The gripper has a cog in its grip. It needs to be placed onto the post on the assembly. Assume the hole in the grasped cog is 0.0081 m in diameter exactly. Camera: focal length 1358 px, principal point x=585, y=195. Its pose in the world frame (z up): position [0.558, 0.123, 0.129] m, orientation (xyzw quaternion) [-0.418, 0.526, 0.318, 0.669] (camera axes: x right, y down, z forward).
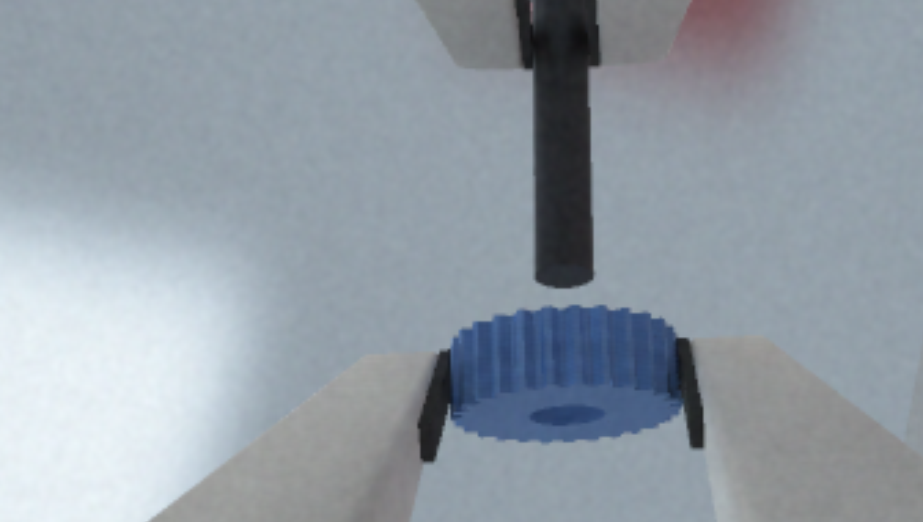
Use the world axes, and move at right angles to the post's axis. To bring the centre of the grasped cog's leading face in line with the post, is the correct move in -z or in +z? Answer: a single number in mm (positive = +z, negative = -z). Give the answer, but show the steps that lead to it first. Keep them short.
Move right ≈ 0.2 mm, along [0.26, 0.00, -0.96]
Move away from the camera ≈ 1.5 mm, along [0.00, 1.00, 0.00]
z: 0.2 × -0.96 + 1.5 × 0.0 = -0.2 mm
So: -0.2
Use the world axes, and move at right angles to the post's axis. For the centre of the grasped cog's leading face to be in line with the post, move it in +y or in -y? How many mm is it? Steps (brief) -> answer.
Move right ≈ 0.2 mm, along [0.26, 0.00, -0.96]
Move away from the camera ≈ 1.5 mm, along [0.00, 1.00, 0.00]
y: 0.2 × 0.0 + 1.5 × 1.0 = 1.5 mm
So: 1.5 mm +y
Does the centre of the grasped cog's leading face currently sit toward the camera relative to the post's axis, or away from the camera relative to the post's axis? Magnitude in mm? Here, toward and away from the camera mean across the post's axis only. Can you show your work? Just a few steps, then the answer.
Leading end at x=563, y=341, post at x=564, y=276
Gap along the axis ≈ 8.2 mm
Pushed straight on, it lands at x=562, y=271
Its miss has a component of 5.4 px toward the camera
Scale that way ≈ 3.6 px/mm
Offset = 5.4 / 3.6 = 1.5 mm
So: 1.5 mm toward
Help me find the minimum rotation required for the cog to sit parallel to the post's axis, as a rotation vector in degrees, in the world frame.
[-1, 2, 3]
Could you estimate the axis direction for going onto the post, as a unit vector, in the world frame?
[0.96, 0.00, 0.26]
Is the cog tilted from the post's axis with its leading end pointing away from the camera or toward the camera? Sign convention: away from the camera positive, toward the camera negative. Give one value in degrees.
-3
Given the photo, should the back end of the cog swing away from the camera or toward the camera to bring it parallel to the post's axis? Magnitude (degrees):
3 degrees toward
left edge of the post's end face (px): x=534, y=277
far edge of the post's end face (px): x=564, y=288
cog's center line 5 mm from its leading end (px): x=565, y=387
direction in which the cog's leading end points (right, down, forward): [-0.05, -0.91, 0.40]
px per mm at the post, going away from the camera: 3.6
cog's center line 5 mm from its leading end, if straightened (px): x=564, y=386
